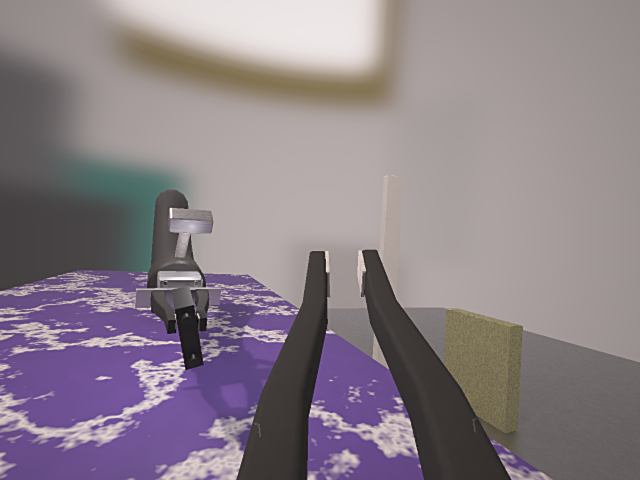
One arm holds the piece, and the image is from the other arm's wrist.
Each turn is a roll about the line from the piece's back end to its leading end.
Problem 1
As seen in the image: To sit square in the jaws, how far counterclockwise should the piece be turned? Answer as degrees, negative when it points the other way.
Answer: -12.4
